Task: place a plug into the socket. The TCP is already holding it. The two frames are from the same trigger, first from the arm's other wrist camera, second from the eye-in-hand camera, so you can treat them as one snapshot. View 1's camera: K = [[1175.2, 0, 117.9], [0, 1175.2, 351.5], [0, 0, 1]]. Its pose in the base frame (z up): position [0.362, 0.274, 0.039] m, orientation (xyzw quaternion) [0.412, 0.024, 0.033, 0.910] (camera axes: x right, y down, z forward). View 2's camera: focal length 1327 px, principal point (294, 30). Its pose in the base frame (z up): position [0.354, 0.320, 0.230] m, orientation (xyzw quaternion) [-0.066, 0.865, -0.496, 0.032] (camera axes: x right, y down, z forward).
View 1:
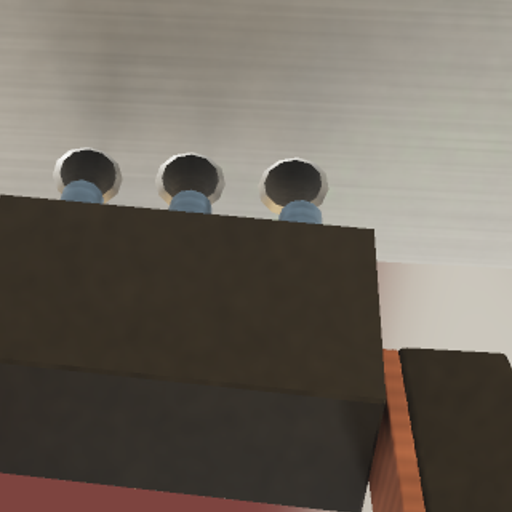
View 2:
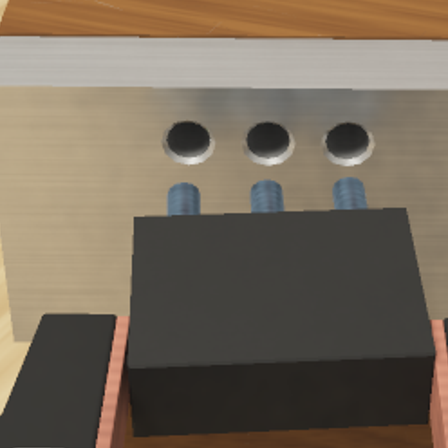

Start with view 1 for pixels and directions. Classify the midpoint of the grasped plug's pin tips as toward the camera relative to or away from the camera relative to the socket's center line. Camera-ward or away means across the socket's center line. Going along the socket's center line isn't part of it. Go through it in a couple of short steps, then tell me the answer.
View 1: leading end at (190, 209), socket at (190, 182)
View 2: leading end at (266, 192), socket at (268, 143)
Let g be the gap along the axis, d the offset away from view 1's camera, and s the offset to the right in view 1
s ≈ 0.2 mm
In view 1 it looks 2.9 mm out along the axis: 0.54 g + 0.84 d = 2.9
In view 2 it looks 7.1 mm out along the axis: 0.58 g - 0.82 d + 0.04 s = 7.1
Solving: g = 9.0 mm, d = -2.3 mm
Answer: Toward

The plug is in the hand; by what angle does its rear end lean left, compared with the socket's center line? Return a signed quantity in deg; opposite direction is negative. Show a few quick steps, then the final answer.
Leading end at (190, 209)
30 mm back along its center line: (161, 378)
If it were straight, that would be at (183, 396)
The difference has a component of 22.6 px left
At about 11.11 px/mm, that's 22.6 / 11.11 = 2.0 mm
Its rear end leans asin(2.0 / 30) = 4° that way, so its leading end points right
Answer: 4

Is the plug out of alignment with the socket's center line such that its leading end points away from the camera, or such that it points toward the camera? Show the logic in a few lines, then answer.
Leading end at (190, 209)
30 mm back along its center line: (161, 378)
If it were straight, that would be at (183, 396)
The difference has a component of 16.1 px toward the camera
At about 8.13 px/mm, that's 16.1 / 8.13 = 2.0 mm
Its rear end leans asin(2.0 / 30) = 4° that way, so its leading end points away from the camera
Answer: Away
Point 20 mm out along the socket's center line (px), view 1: (186, 288)
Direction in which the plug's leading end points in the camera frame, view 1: [0.13, -0.60, 0.79]
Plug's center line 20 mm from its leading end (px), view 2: (274, 291)
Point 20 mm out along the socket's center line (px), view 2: (265, 227)
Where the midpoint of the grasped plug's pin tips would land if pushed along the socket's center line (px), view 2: (267, 156)
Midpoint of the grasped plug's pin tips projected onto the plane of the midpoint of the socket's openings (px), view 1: (192, 165)
